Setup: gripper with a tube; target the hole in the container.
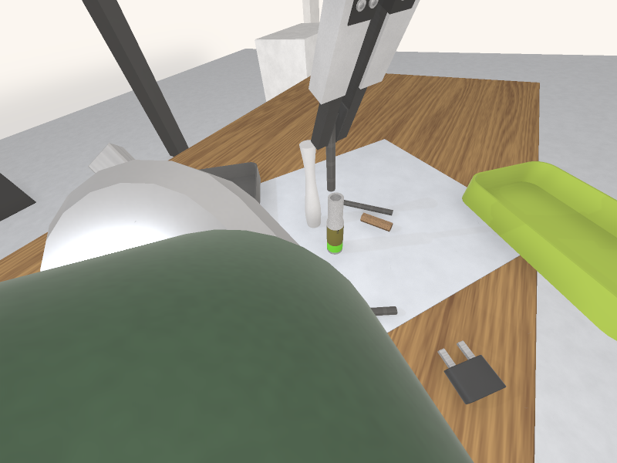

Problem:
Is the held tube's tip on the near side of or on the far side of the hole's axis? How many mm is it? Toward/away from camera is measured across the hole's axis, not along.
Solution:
Far side, 1 mm
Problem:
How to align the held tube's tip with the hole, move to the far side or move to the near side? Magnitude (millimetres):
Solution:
Near side, 1 mm
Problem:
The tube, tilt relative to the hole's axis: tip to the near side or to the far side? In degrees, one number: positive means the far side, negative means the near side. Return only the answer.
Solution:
0
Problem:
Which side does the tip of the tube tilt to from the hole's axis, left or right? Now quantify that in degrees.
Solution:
Right, 1 degree
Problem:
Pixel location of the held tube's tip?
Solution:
x=331, y=189
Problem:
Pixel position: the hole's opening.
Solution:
x=335, y=197
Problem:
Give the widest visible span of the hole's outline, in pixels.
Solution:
11 px
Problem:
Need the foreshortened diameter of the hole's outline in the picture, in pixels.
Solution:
7 px
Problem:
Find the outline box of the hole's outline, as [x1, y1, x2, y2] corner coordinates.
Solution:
[330, 194, 341, 201]
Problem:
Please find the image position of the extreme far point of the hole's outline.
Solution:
x=335, y=194
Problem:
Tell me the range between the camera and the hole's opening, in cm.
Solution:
27.1 cm
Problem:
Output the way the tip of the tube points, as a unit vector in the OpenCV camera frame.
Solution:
[0.11, 0.66, 0.75]
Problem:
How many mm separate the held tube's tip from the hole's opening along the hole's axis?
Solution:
11 mm
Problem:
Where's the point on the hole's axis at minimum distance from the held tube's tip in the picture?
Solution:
x=335, y=189
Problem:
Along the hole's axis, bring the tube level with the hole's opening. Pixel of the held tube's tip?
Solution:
x=331, y=197
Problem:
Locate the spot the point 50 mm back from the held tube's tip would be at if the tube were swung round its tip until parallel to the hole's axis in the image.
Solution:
x=331, y=146
